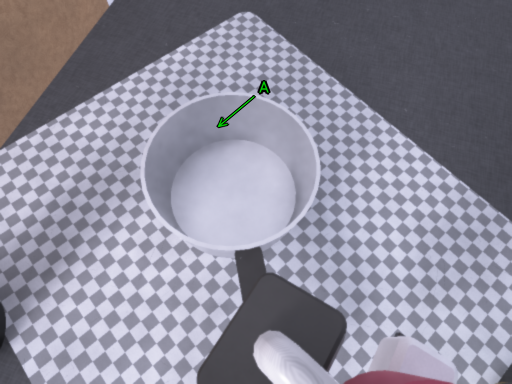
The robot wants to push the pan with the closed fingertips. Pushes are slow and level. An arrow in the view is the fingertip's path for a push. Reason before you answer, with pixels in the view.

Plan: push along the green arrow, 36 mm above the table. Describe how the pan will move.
Center of mass: [234, 189]
Path: [254, 96] to [218, 126]
Looking along the push, its line passes 58 mm right of the center of mass.
Pushing on the right turns it counterclockwise.
Answer: It slides, and turns counterclockwise by about 20° (seen from above).
